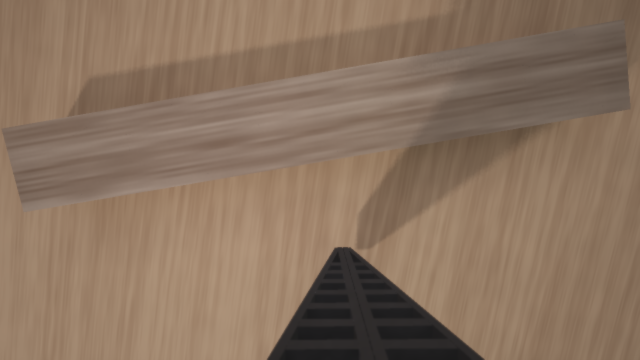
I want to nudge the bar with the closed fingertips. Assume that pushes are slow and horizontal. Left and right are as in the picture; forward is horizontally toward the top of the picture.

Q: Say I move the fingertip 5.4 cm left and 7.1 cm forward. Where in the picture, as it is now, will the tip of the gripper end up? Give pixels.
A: (226, 113)

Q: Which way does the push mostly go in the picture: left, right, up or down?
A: up

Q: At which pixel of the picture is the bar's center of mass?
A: (314, 123)

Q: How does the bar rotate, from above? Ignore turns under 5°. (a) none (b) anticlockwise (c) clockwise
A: c
